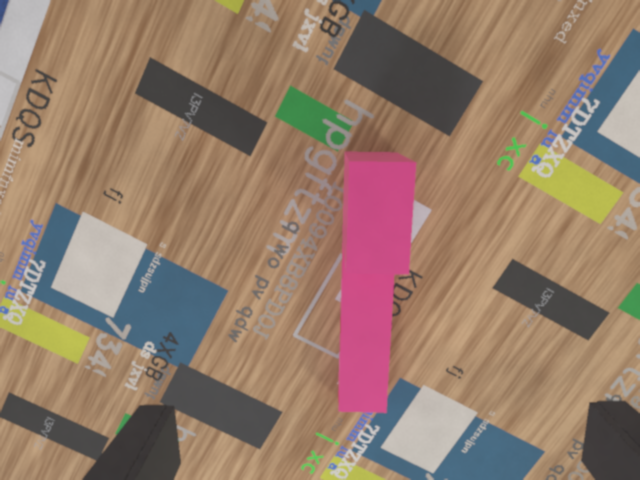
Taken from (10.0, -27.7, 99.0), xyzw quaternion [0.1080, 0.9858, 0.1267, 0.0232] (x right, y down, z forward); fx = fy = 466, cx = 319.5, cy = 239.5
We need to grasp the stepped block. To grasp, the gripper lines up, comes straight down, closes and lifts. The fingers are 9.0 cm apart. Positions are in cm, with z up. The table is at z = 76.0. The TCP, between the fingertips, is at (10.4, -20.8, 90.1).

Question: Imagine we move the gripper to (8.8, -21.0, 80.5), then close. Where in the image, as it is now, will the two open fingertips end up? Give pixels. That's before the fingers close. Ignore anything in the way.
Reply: (282, 272) and (498, 268)

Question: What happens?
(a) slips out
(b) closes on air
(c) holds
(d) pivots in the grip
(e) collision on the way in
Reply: c

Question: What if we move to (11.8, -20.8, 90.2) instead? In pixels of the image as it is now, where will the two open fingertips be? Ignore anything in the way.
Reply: (117, 448) and (522, 446)

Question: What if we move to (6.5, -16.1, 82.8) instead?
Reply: (364, 395) and (596, 393)
